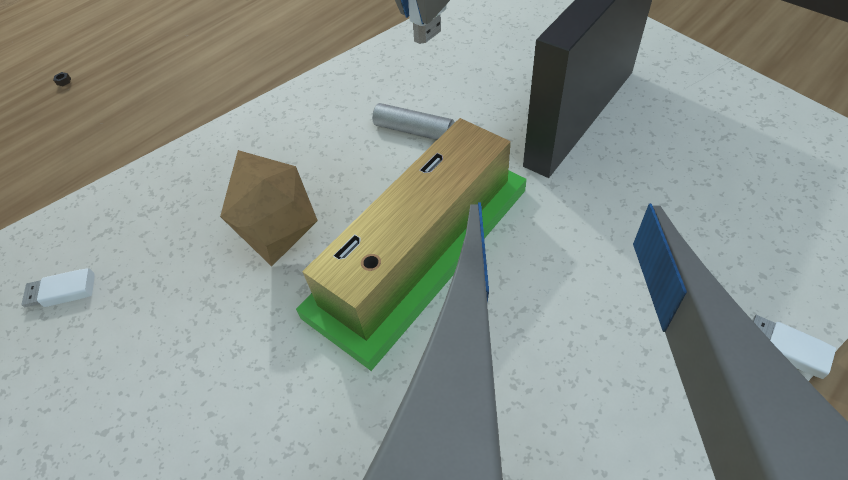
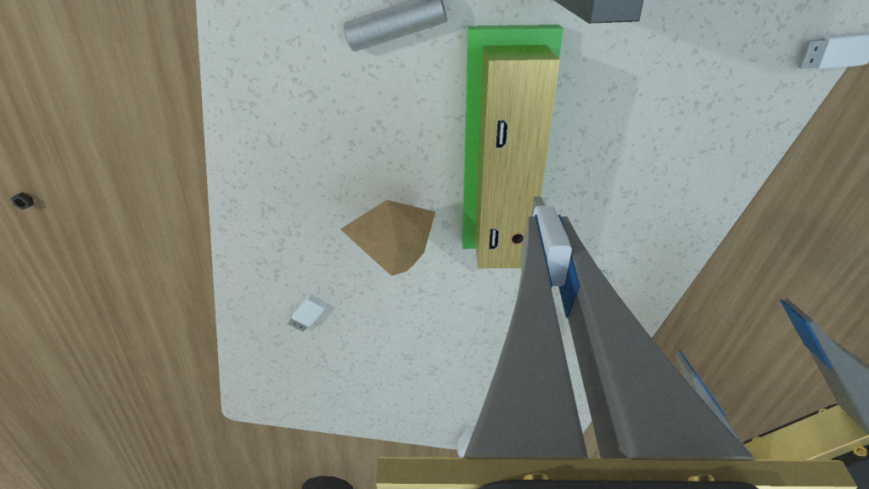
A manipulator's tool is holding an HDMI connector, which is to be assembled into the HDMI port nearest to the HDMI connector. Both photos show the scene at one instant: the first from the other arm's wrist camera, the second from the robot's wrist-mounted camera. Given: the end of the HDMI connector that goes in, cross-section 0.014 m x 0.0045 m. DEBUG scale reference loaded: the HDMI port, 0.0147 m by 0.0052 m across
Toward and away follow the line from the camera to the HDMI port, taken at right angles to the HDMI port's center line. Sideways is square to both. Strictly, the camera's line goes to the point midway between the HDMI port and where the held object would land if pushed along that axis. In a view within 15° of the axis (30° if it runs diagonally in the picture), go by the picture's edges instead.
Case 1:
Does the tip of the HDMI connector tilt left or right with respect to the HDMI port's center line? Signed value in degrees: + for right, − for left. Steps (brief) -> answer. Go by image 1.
Tip at [429, 35]
10 mm back along its center line: [428, 12]
If it were straight, that would be at [427, 13]
The difference has a component of 0.5 px right
At about 2.56 px/mm, that's 0.5 / 2.56 = 0.2 mm
Its tail end leans asin(0.2 / 10) = 1° that way, so its tip points left
Answer: -1
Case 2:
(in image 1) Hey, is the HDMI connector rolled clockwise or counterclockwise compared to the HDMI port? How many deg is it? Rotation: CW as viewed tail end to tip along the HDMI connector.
clockwise, 1 degree
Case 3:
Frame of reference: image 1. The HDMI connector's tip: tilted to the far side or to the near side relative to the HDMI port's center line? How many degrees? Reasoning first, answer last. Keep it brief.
Tip at [429, 35]
10 mm back along its center line: [428, 12]
If it were straight, that would be at [427, 13]
The difference has a component of 0.4 px to the far side
At about 1.46 px/mm, that's 0.4 / 1.46 = 0.3 mm
Its tail end leans asin(0.3 / 10) = 2° that way, so its tip points to the near side
Answer: near side, 2 degrees
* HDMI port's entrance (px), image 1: [432, 163]
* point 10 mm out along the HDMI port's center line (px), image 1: [431, 149]
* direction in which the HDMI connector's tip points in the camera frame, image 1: [0.05, 0.61, 0.79]
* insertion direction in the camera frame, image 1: [0.07, 0.59, 0.81]
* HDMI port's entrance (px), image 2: [501, 134]
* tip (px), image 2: [537, 212]
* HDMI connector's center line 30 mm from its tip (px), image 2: [554, 258]
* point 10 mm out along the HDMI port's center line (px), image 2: [504, 141]
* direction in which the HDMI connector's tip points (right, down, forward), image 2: [0.00, -0.55, 0.84]
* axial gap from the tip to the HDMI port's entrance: 77.1 mm
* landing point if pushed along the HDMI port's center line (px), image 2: [509, 134]
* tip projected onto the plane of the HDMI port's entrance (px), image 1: [438, 167]
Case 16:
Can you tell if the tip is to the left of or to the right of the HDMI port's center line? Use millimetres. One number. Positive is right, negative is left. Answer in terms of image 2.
3.7
